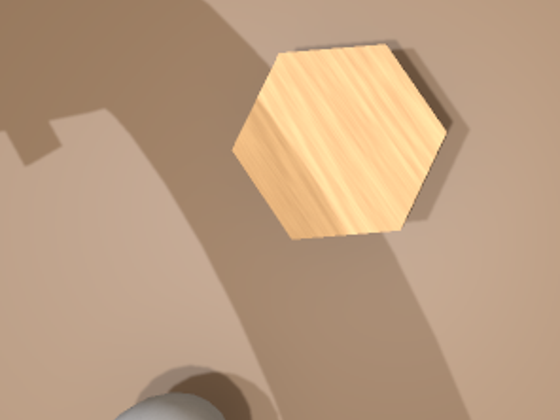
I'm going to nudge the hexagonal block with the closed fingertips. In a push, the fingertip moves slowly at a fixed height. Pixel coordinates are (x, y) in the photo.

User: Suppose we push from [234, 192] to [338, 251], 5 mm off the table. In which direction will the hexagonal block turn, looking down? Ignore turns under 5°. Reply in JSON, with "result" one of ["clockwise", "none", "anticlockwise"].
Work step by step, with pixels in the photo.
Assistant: In the photo, it goes mostly right.
The center of mass is at [344, 140].
The push's line passes below the center of mass.
Pushing right, below the center of mass, turns it counterclockwise.
Answer: {"result": "anticlockwise"}
